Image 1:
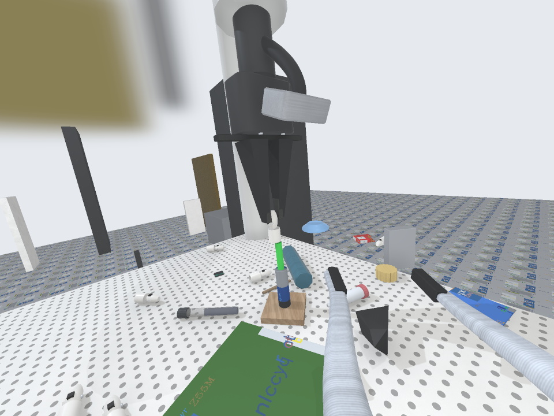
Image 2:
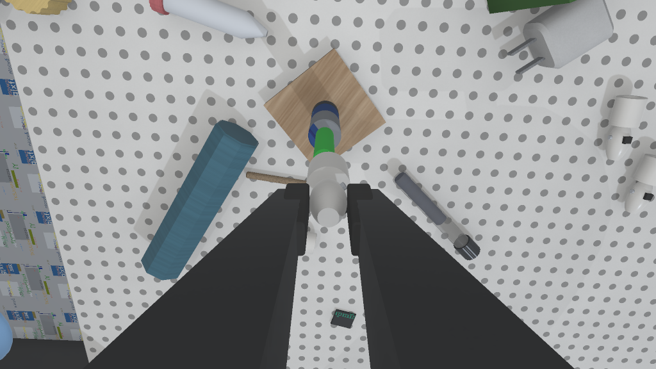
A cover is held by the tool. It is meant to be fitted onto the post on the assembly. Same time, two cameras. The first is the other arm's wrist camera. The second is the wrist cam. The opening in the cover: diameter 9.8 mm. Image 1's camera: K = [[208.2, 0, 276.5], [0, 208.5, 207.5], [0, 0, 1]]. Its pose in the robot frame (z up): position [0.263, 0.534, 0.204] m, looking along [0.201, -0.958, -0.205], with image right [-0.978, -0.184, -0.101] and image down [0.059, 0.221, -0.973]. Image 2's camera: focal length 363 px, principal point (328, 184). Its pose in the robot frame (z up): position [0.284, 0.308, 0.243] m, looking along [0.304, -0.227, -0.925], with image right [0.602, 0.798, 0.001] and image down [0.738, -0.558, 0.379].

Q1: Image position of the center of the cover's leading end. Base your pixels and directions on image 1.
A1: (275, 240)
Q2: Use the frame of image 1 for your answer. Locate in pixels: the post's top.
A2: (278, 242)
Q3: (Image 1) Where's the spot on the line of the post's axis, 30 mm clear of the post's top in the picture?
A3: (275, 220)
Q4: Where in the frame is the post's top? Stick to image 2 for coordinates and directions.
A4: (324, 159)
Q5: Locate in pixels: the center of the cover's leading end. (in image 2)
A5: (328, 170)
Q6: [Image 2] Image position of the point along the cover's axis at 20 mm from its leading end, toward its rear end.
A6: (328, 189)
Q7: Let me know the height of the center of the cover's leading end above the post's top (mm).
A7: 1.7
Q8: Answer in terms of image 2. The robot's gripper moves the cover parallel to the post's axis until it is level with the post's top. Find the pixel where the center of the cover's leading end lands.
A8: (328, 169)
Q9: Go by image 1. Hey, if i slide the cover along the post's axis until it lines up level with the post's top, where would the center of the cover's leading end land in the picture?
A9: (275, 242)
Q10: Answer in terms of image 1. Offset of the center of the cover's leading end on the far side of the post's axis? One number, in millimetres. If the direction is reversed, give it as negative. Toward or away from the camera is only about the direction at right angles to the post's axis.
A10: 2.0
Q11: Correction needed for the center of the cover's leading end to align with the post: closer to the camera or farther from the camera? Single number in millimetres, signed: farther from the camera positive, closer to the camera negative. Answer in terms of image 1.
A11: -2.0
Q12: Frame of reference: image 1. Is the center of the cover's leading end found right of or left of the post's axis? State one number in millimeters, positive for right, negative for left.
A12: -3.9
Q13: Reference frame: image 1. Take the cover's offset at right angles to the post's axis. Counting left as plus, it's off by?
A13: 3.9 mm
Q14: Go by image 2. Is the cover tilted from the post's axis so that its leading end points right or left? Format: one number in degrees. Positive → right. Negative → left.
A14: 0
